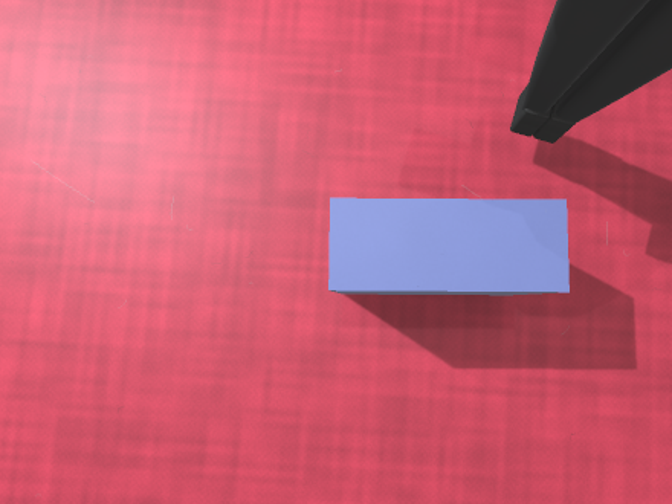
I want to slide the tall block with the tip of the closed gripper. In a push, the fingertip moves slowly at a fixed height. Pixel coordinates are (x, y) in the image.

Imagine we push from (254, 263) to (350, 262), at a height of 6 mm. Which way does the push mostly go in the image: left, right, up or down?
right

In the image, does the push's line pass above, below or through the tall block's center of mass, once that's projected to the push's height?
Through it

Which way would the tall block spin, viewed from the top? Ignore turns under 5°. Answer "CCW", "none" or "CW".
none
